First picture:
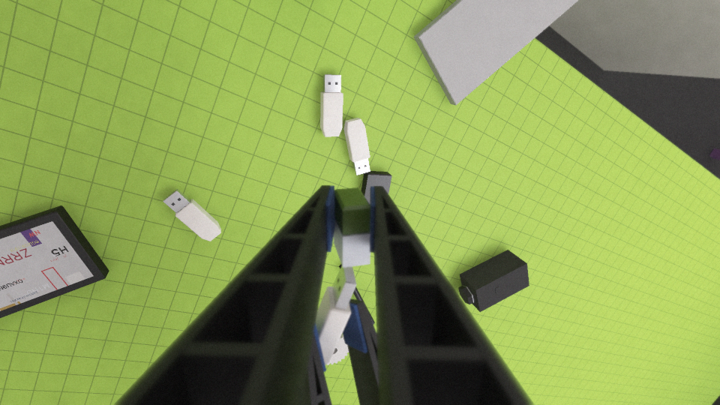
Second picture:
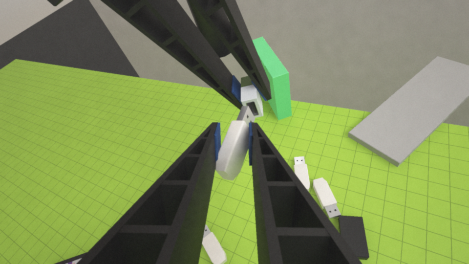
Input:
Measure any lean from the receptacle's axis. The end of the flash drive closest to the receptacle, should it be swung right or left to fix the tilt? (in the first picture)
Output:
It should be swung left.
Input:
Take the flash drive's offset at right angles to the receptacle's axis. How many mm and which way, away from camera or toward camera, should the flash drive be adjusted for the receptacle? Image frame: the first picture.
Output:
4.5 mm away from the camera.
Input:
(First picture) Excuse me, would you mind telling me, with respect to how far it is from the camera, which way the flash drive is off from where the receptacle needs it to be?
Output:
Too near the camera
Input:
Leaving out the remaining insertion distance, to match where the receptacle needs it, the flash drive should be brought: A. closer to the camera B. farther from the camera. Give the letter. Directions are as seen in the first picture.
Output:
B
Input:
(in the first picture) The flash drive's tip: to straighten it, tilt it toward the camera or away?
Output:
Toward, by 4°.
